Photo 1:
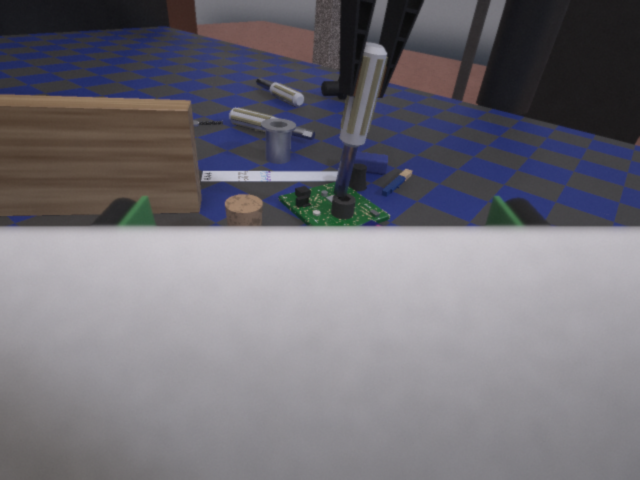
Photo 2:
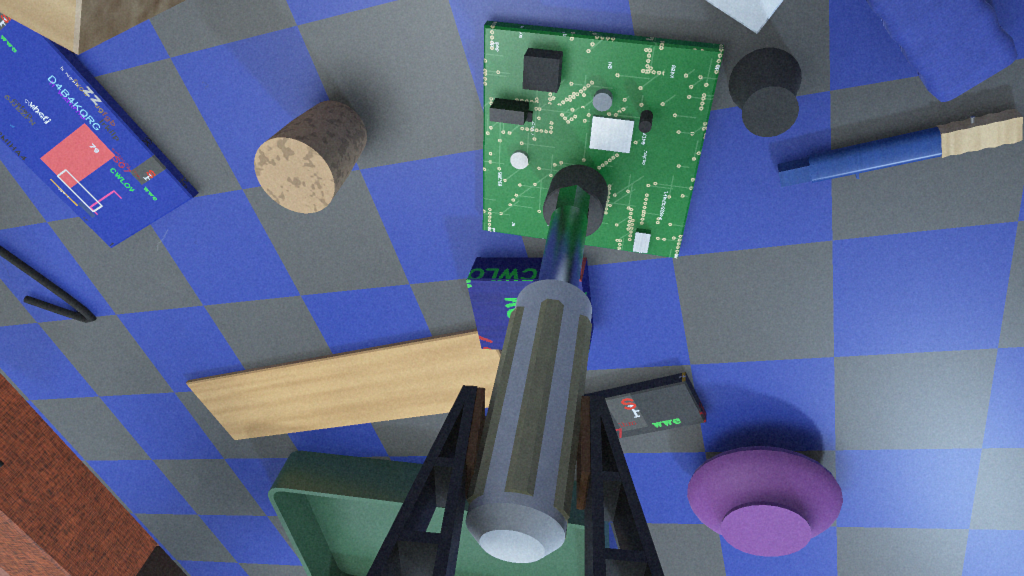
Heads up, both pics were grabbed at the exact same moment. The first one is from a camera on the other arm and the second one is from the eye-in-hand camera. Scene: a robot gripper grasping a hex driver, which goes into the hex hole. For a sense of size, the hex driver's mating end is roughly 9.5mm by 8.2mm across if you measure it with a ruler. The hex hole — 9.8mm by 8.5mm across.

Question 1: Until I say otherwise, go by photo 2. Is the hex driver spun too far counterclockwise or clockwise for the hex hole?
Clockwise

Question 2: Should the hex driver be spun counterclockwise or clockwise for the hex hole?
Counterclockwise

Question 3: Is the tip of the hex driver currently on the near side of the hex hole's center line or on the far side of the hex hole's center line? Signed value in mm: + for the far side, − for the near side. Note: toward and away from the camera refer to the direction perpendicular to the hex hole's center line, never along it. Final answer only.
-5.1

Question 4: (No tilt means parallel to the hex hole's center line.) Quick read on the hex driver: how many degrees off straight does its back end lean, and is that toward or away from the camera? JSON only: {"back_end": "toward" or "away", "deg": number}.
{"back_end": "away", "deg": 4}
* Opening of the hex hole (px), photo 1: (344, 198)
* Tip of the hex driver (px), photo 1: (339, 194)
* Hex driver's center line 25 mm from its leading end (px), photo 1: (346, 163)
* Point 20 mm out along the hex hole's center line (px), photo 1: (347, 172)
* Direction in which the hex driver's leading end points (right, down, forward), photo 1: [-0.16, 0.78, 0.61]
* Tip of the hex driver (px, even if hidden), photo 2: (573, 197)
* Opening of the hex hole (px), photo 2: (572, 213)
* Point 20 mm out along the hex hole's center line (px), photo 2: (561, 255)
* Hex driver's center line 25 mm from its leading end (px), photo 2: (562, 258)
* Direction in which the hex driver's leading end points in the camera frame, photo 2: [0.17, -0.68, 0.72]
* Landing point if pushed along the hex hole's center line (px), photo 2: (573, 197)
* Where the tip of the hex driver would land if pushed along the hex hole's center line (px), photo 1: (339, 195)
